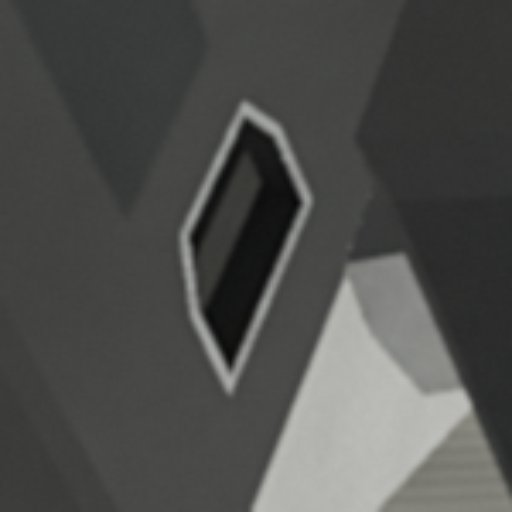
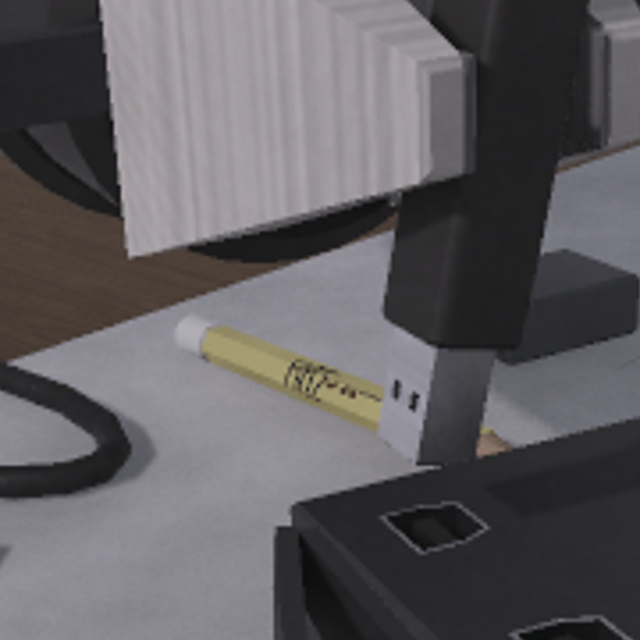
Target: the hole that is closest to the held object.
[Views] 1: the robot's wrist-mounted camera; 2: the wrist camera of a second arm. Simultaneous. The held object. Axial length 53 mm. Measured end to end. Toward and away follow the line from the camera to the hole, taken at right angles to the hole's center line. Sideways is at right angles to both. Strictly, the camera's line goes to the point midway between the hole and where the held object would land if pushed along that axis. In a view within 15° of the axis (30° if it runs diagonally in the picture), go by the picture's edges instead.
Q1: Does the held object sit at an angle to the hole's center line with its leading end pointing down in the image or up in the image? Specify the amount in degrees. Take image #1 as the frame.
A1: 7 degrees down
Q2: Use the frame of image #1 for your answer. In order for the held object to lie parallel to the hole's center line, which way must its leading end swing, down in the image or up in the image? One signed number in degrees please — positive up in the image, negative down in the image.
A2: 7
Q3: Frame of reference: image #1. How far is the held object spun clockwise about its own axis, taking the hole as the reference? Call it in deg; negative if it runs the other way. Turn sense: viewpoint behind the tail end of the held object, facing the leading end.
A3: -1
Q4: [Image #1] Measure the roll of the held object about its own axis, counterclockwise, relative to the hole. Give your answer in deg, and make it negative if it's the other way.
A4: 1
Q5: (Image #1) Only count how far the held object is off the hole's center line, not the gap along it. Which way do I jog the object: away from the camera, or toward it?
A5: away
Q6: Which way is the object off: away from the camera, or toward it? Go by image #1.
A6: toward
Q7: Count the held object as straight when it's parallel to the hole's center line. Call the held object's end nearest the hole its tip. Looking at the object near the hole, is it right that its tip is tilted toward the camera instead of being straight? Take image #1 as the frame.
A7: No
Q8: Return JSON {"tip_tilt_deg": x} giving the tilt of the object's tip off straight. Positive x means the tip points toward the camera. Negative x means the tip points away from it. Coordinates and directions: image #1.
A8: {"tip_tilt_deg": -11}
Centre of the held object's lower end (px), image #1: (407, 255)
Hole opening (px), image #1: (242, 231)
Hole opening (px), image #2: (436, 525)
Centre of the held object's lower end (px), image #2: (428, 451)
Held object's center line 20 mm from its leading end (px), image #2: (464, 251)
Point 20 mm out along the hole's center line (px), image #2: (430, 335)
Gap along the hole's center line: 8 mm
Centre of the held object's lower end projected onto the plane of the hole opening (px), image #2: (430, 519)
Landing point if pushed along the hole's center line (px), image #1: (229, 259)
